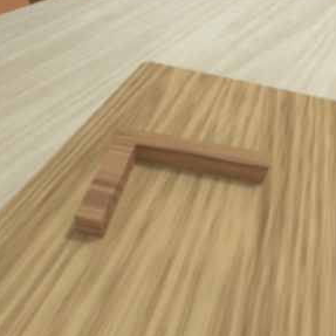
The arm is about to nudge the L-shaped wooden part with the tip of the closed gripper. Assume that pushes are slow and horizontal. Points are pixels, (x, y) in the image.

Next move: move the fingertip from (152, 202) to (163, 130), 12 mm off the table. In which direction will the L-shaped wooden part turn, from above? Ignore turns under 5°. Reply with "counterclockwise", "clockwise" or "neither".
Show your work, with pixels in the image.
In the image, it goes mostly up.
The center of mass is at (159, 166). Projected to the push's height, it's at (159, 161).
The push's line passes through the center of mass.
Pushing up, through the center of mass, slides it with almost no turn.
Answer: neither
